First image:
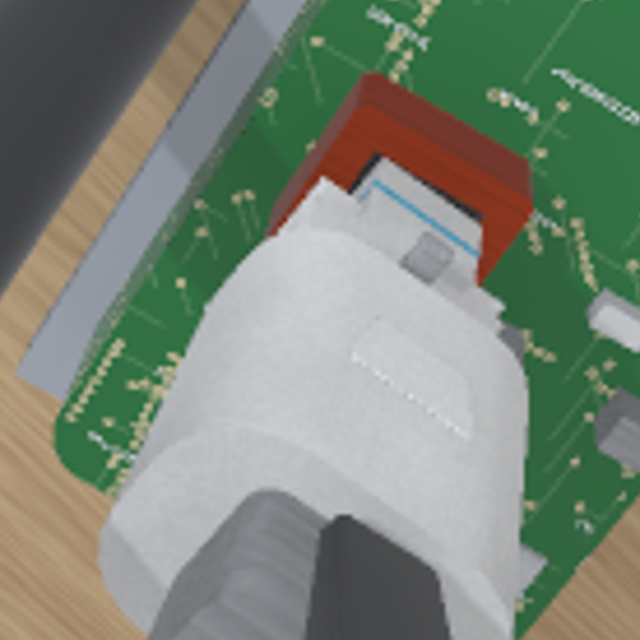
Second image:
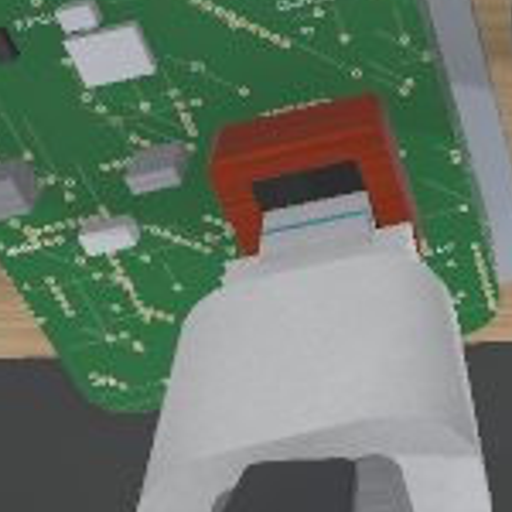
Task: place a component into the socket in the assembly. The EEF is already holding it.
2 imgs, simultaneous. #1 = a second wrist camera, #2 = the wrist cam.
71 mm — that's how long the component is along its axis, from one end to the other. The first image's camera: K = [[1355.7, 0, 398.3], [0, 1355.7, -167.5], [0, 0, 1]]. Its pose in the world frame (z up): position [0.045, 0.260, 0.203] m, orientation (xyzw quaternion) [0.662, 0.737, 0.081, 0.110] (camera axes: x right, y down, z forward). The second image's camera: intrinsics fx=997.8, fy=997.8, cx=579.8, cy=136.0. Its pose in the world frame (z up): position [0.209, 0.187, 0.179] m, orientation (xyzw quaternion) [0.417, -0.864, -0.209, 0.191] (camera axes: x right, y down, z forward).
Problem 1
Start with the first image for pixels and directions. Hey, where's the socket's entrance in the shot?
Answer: [396, 231]

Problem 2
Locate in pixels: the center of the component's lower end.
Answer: [399, 230]

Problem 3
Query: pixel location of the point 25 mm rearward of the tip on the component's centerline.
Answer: [365, 355]

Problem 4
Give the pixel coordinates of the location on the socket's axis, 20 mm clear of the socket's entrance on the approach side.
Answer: [386, 323]

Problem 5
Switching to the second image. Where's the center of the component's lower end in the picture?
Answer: [327, 240]

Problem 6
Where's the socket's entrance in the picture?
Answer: [318, 213]

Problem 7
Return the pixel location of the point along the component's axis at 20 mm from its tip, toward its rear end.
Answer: [326, 316]

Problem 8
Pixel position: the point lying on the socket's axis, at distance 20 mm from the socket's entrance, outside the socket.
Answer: [309, 294]

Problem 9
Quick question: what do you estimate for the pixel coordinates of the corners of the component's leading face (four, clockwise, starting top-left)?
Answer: [268, 211], [364, 191], [384, 268], [292, 288]

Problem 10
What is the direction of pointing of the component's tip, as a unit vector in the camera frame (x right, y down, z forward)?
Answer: [-0.21, -0.45, 0.87]

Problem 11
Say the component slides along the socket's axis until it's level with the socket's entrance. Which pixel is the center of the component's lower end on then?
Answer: [329, 224]

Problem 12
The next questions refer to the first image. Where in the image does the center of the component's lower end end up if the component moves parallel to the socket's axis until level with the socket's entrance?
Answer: [400, 212]

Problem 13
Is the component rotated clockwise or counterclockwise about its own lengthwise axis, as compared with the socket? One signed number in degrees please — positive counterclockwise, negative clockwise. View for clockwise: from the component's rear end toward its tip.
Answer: -4

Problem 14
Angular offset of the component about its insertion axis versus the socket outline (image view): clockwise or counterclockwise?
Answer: clockwise

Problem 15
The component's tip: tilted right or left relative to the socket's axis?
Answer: Right

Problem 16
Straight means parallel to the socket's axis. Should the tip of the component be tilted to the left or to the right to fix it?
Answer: The tip should be tilted to the left.

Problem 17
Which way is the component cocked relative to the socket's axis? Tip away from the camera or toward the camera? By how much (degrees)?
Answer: 2° toward

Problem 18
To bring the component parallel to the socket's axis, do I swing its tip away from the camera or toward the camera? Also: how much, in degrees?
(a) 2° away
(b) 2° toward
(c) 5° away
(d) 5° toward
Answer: a

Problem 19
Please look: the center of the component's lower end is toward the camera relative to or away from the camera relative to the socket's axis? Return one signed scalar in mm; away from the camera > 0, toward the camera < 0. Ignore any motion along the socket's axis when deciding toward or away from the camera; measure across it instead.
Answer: -3

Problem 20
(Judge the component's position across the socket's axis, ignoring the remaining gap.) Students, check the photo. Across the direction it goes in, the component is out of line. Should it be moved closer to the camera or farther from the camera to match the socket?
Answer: Farther
